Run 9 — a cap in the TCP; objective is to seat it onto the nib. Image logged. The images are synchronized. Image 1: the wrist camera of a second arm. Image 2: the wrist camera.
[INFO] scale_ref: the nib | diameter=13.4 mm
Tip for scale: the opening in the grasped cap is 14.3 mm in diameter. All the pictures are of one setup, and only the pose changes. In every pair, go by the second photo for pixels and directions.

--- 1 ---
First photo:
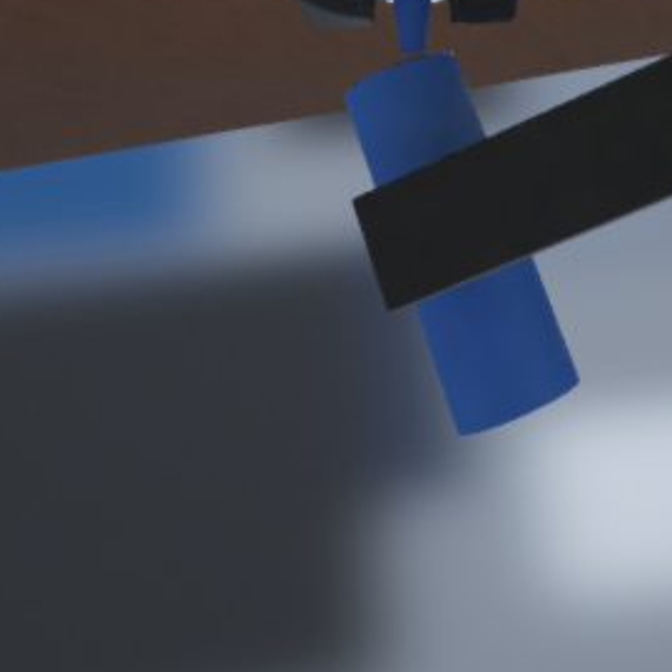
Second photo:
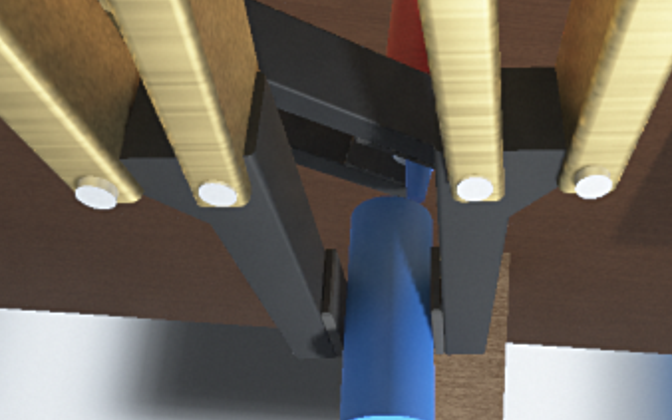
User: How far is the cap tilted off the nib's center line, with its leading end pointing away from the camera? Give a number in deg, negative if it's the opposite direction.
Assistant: 18
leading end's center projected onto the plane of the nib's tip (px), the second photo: [394, 197]

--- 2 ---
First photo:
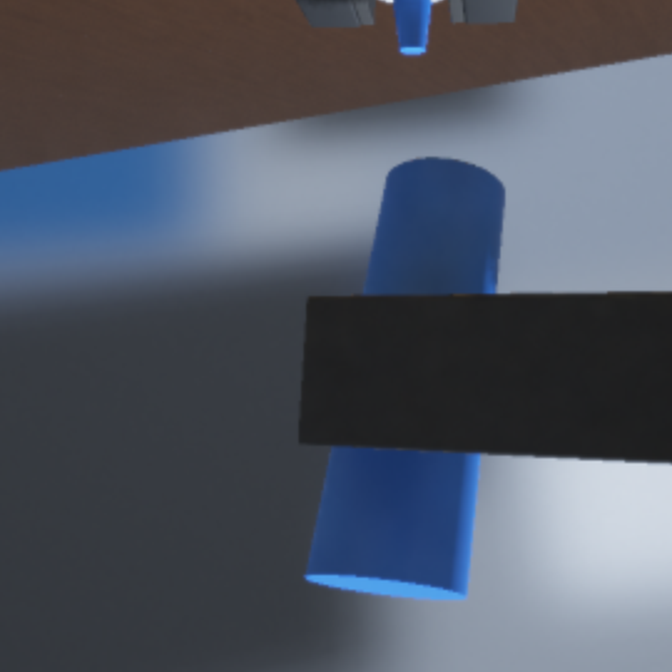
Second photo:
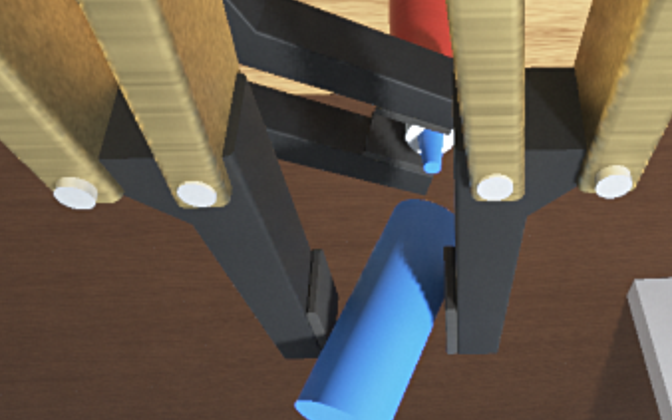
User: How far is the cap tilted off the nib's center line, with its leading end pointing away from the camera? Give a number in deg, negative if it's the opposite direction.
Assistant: -1
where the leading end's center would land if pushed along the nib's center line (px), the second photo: [428, 152]

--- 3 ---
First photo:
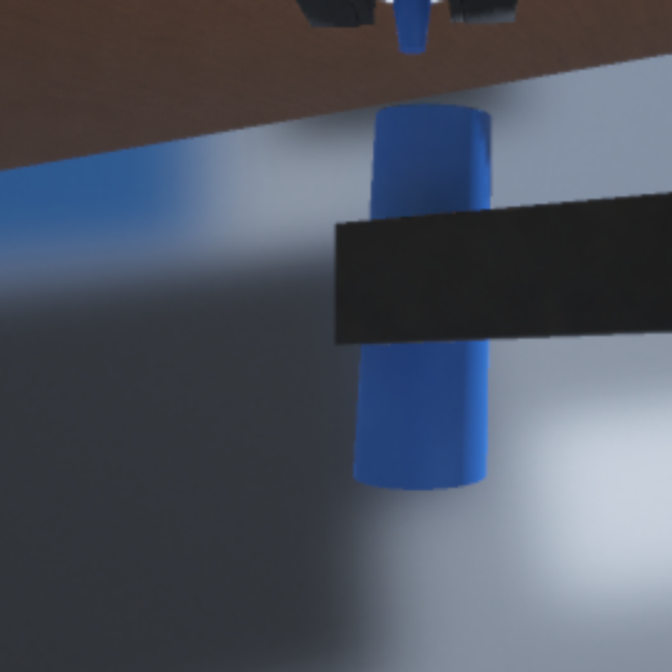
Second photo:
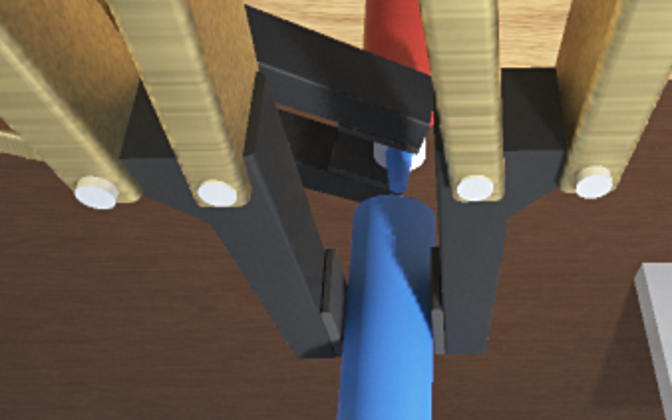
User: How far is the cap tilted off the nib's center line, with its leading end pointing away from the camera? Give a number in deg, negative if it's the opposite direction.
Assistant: -3
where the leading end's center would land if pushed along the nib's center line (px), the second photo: [395, 178]
